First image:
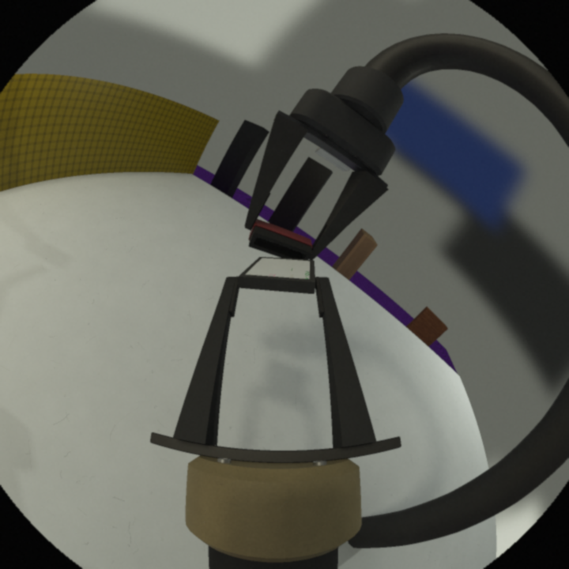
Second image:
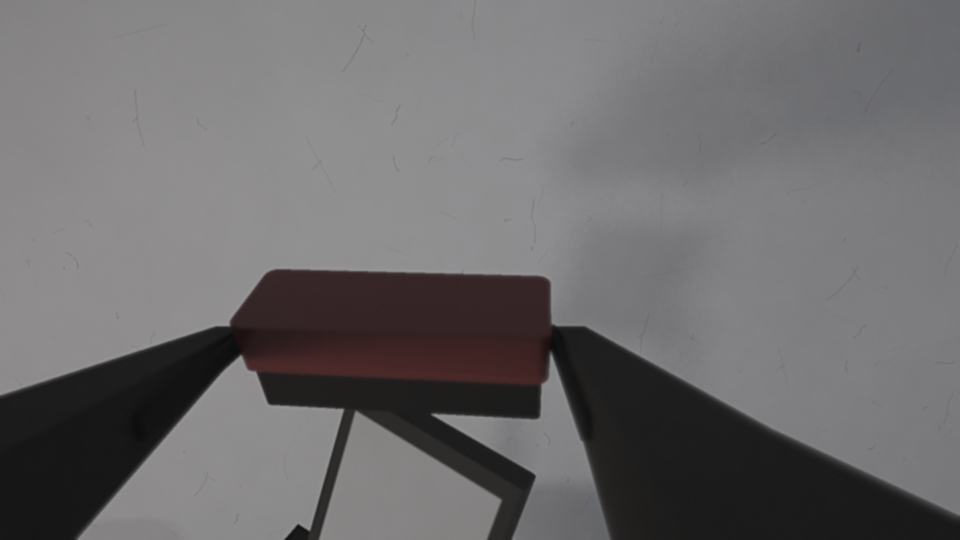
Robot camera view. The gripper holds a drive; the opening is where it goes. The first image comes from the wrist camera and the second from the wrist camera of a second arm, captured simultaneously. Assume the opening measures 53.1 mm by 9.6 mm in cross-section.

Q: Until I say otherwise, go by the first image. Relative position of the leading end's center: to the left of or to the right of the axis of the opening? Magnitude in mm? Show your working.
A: Leading end at [286, 262], opening at [280, 249]
Gap along the axis ≈ 16.1 mm
Pushed straight in, it lands at [286, 252]
Its miss has a component of 5.4 px right
Scale that way ≈ 1.02 px/mm
Offset = 5.4 / 1.02 = 5.3 mm
Answer: 5.3 mm right

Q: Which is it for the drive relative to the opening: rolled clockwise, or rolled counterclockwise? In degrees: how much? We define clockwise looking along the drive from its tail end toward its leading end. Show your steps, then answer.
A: Across its leading end, its midline runs from [258, 260] to [314, 264]
Matched to the opening, that would run from [261, 250] to [310, 275]
So it's rolled about 24° counterclockwise
Answer: 24° counterclockwise

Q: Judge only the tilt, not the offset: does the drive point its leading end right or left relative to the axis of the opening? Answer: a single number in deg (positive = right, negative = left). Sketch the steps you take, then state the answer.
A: Leading end at [286, 262]
50 mm back along its center line: [278, 279]
If it were straight, that would be at [286, 305]
The difference has a component of 8.6 px left
At about 1.36 px/mm, that's 8.6 / 1.36 = 6.3 mm
Its tail end leans asin(6.3 / 50) = 7° that way, so its leading end points right
Answer: 7

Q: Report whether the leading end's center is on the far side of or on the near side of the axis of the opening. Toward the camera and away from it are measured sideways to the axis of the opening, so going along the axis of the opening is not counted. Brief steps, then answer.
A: The first image: leading end at [286, 262], opening at [280, 249]
The second image: leading end at [438, 428], opening at [407, 382]
Let g be the gap along the axis, d the offset away from the first image's camera, and s the offset to the right in the first image
s ≈ 5.2 mm
In the first image it looks 11.8 mm out along the axis: 0.6 g + 0.8 d - 0.02 s = 11.8
In the second image it looks 12.6 mm out along the axis: 0.71 g - 0.52 d + 0.48 s = 12.6
Solving: g = 16.2 mm, d = 2.7 mm
Answer: far side

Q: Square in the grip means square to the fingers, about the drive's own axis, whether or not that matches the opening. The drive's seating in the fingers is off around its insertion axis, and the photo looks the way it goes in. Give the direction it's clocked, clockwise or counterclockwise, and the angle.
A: clockwise, 2°

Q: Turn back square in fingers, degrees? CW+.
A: -2°

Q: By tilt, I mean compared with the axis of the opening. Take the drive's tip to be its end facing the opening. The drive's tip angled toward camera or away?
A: away

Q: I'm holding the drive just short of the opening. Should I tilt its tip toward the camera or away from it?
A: Toward the camera.
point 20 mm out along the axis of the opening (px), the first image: [280, 263]
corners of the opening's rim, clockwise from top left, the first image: [256, 237], [307, 255], [302, 261], [253, 244]
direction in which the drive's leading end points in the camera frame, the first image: [0.13, -0.35, 0.93]
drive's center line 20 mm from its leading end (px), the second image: [416, 495]
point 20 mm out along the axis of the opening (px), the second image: [416, 438]
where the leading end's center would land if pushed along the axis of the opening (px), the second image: [433, 382]

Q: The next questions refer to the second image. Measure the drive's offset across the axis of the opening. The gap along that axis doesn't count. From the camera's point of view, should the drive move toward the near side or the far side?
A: Toward the far side.

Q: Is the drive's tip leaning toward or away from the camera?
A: It's leaning away from the camera.

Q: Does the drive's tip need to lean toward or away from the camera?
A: It needs to lean toward the camera.
